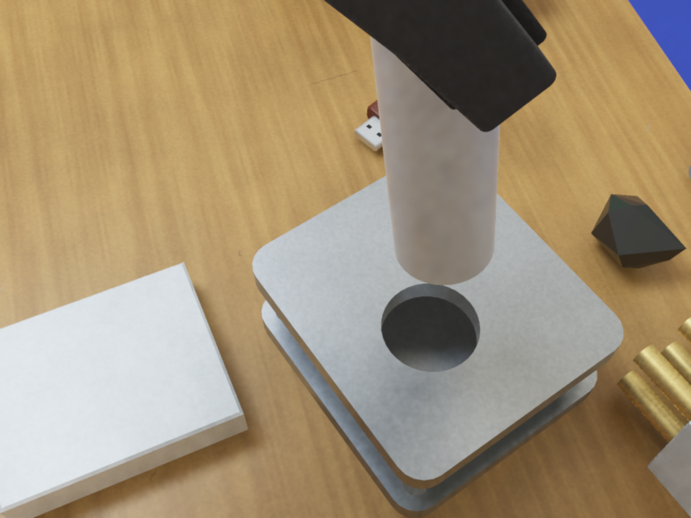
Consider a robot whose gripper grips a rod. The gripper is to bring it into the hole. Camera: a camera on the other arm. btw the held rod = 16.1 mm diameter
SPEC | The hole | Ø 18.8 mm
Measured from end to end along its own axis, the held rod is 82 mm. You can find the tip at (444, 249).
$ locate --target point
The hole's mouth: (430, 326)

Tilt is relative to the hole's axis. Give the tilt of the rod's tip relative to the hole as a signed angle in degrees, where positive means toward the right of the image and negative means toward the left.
+7°
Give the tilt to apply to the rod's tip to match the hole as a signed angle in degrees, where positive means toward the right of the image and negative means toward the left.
-7°
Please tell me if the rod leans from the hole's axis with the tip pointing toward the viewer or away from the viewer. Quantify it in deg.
Toward, 4°
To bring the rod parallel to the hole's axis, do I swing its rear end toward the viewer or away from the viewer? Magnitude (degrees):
Toward, 4°
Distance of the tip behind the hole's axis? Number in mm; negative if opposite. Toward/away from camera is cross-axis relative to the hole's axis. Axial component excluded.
0.1
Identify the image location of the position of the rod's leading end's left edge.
(403, 245)
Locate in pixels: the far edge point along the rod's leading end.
(450, 217)
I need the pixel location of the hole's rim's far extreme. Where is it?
(437, 284)
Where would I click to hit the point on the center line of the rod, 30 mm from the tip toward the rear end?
(439, 113)
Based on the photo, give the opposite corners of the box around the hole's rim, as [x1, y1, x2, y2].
[381, 283, 480, 371]
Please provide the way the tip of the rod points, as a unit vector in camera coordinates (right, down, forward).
[0.11, 0.59, 0.80]
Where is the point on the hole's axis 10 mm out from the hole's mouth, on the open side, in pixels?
(434, 301)
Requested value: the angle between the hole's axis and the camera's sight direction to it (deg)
27°
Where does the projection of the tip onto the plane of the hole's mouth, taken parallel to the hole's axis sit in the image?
(430, 325)
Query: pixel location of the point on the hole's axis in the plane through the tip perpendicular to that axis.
(443, 249)
